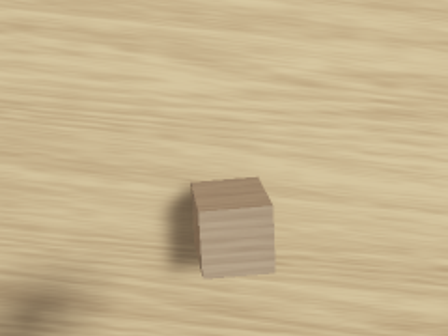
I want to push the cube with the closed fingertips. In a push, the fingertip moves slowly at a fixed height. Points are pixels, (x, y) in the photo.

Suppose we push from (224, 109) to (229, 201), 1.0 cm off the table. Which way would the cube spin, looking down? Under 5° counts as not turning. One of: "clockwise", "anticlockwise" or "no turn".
no turn
